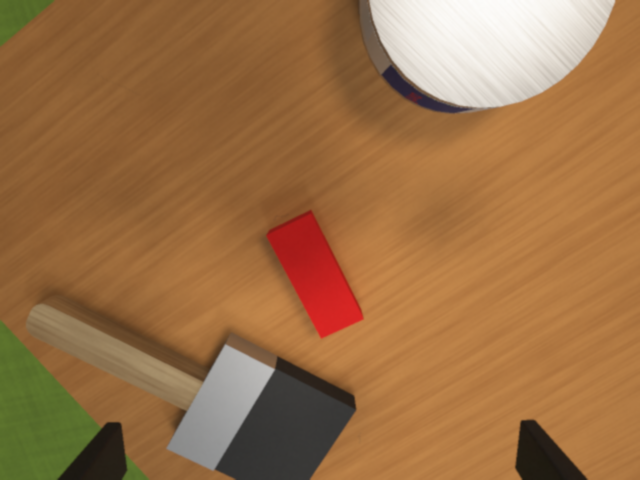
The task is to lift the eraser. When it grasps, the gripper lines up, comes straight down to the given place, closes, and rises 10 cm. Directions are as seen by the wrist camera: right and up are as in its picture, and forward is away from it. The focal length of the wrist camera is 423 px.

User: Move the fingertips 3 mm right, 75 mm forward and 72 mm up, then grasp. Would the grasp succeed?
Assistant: No.
